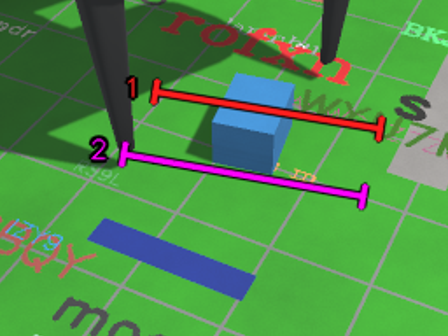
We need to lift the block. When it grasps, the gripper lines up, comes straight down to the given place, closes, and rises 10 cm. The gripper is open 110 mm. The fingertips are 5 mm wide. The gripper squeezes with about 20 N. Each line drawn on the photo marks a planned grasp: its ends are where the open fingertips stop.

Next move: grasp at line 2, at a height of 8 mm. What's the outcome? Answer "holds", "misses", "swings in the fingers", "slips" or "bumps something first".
misses
